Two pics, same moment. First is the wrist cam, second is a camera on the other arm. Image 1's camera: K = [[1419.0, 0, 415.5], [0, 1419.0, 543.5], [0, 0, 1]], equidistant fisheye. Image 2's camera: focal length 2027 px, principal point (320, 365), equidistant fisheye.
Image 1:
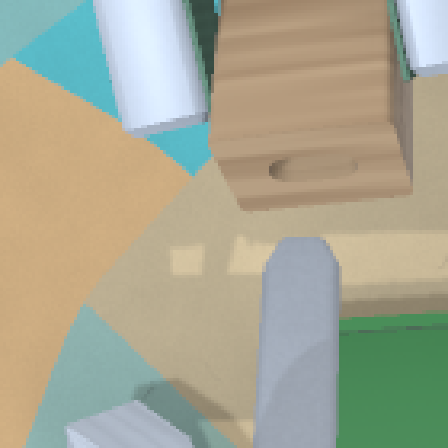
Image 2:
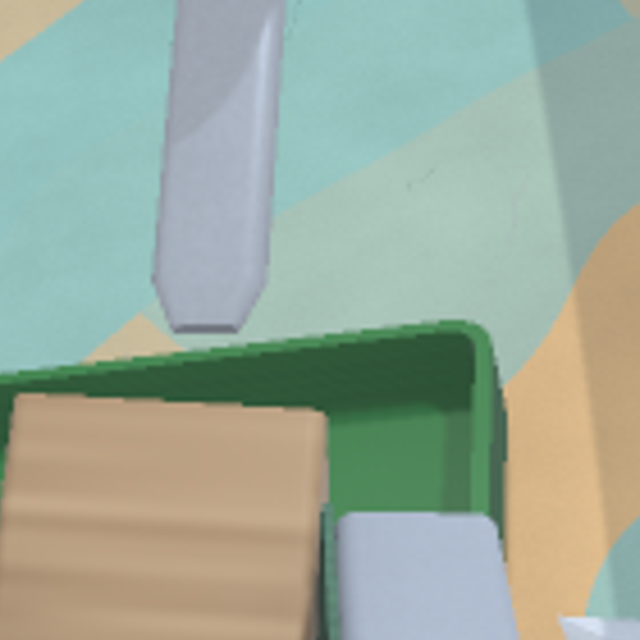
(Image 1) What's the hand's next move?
Swing the gripped object's back end 6° away from the camera, pivoting on its leading end. Roll it 12° counterclockwise, as seen from its back end. Shift the gripped object 0.9 mm right and 1.1 mm toward the camera. Then push it straight in.
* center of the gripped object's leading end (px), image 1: (303, 242)
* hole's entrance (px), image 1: (313, 168)
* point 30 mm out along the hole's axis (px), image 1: (307, 383)
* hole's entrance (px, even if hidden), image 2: (177, 445)
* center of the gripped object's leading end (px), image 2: (205, 329)
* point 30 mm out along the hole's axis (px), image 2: (213, 109)
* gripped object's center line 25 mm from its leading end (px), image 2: (227, 46)
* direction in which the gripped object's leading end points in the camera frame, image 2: [-0.05, 0.95, -0.30]
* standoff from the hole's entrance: 10.3 mm
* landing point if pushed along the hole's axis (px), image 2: (193, 450)
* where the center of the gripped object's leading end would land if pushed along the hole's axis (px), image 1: (305, 173)
